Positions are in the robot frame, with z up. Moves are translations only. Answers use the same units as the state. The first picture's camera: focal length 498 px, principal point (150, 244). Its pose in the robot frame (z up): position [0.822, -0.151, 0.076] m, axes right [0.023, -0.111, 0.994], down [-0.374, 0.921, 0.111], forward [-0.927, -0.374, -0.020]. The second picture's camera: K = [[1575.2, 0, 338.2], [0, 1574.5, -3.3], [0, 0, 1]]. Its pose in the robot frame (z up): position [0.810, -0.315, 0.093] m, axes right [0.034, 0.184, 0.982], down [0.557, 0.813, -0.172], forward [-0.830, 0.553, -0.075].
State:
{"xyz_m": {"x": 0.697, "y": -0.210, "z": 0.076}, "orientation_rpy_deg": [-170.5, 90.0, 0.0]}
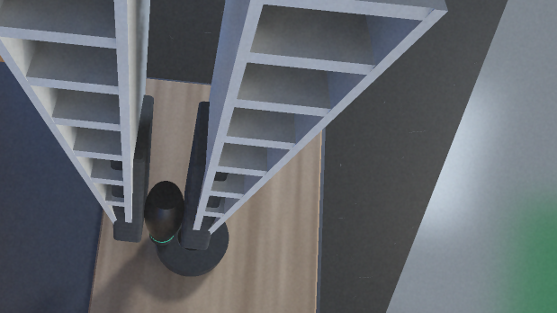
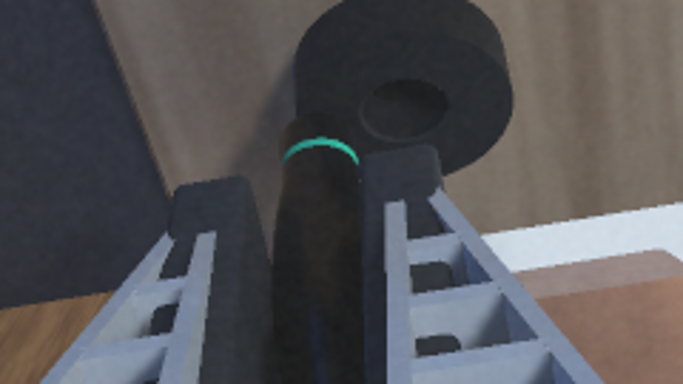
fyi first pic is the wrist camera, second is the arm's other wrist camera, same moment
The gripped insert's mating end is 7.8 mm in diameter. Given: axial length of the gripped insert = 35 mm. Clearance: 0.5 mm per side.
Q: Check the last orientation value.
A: [-170.5, 90.0, 0.0]
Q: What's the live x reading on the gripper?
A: 0.697
